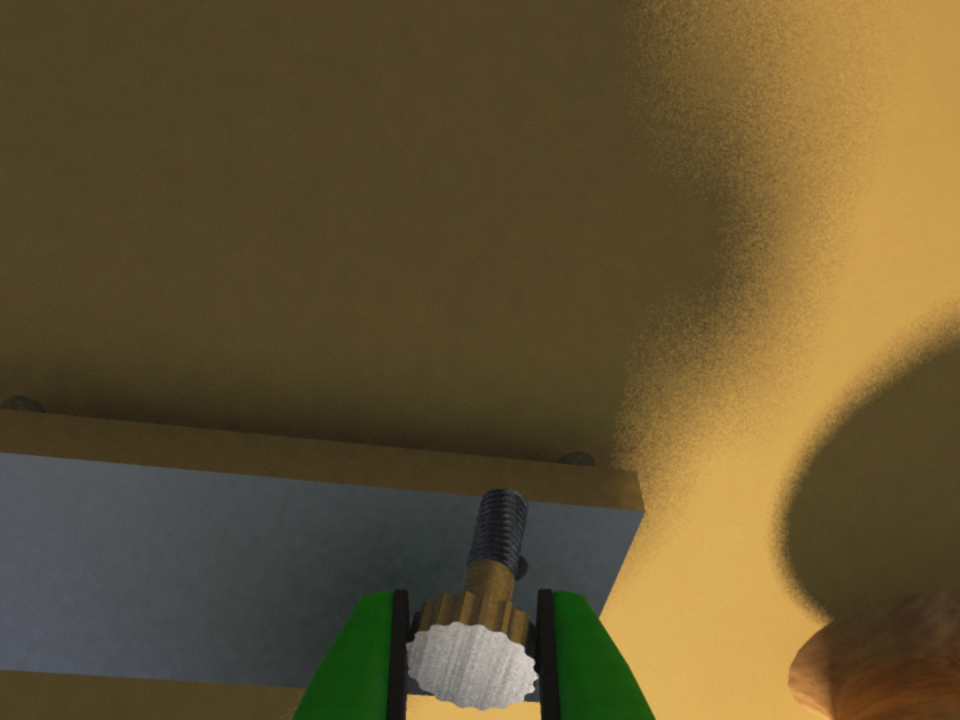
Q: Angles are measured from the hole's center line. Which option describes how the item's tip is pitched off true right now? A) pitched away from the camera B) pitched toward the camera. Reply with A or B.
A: A

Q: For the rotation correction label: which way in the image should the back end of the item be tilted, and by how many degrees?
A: Right, 12°

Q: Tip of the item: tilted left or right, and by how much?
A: Right by 12°

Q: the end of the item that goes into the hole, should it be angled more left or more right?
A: left

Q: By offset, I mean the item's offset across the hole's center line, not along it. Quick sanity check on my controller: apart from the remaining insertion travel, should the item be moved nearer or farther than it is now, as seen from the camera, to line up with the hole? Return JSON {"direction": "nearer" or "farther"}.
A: {"direction": "farther"}

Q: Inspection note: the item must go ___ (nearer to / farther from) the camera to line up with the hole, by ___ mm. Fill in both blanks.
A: Farther from, 23.5 mm

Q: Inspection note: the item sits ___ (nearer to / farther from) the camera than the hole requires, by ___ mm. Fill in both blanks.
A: Nearer to, 23.5 mm
